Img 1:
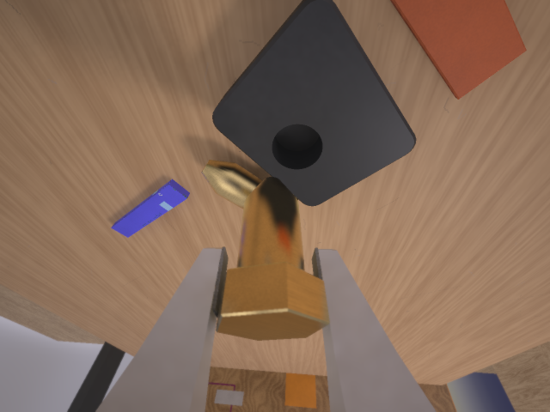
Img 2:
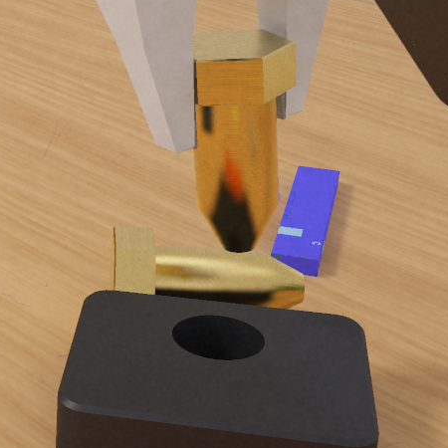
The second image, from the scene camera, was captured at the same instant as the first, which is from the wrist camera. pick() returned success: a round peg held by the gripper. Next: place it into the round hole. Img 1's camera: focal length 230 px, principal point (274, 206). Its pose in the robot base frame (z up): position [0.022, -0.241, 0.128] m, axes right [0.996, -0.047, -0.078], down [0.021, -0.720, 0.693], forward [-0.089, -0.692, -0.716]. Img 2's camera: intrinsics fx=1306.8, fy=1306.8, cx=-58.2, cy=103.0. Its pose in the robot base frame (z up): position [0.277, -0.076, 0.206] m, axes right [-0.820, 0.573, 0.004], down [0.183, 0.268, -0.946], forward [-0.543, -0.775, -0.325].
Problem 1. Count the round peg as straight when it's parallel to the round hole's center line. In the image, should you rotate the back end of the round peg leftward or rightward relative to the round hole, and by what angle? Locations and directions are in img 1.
Leftward, 5°
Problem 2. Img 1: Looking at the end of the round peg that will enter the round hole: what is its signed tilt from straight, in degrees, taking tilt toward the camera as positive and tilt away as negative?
5°
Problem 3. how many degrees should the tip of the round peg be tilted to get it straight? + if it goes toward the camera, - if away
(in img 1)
-5°
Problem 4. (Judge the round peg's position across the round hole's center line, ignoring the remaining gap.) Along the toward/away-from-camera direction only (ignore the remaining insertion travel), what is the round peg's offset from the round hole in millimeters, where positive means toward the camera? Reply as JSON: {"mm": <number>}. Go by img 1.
{"mm": -6}
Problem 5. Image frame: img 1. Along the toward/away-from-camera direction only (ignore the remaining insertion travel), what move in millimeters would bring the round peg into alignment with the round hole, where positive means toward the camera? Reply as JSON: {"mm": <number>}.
{"mm": 6}
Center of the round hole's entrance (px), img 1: (297, 148)
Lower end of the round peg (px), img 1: (271, 184)
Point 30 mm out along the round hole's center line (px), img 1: (296, 185)
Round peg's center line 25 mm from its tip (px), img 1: (271, 228)
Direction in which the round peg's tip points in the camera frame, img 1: [0.00, -0.75, 0.66]
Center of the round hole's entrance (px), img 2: (218, 336)
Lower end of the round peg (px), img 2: (239, 246)
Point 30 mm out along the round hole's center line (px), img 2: (225, 241)
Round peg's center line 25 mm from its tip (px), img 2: (235, 164)
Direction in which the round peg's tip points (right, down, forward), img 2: [0.11, 0.95, 0.30]
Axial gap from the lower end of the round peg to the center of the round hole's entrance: 24 mm
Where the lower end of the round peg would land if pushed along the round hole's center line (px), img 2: (233, 319)
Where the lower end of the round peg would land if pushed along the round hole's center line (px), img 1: (275, 156)
